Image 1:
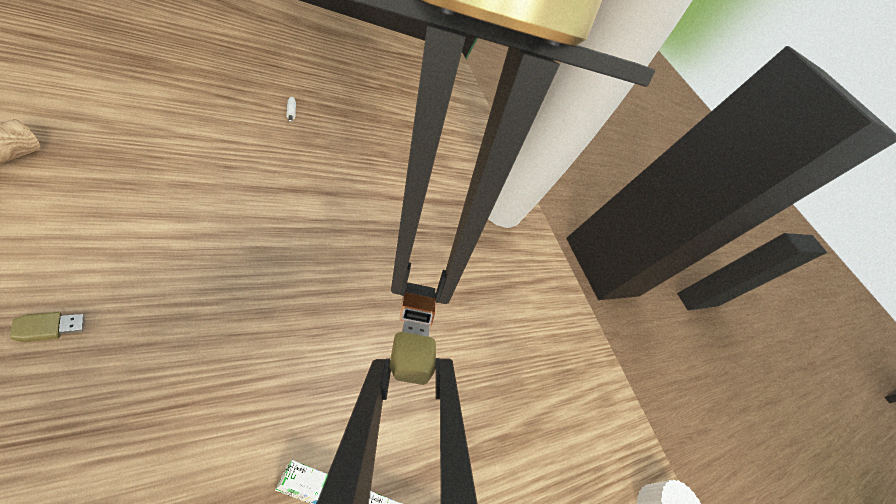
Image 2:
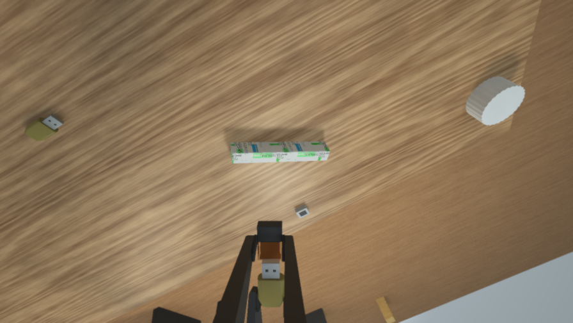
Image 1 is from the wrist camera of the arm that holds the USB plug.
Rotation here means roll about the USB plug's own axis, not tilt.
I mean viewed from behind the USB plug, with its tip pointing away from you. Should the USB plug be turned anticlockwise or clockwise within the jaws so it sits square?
Anticlockwise
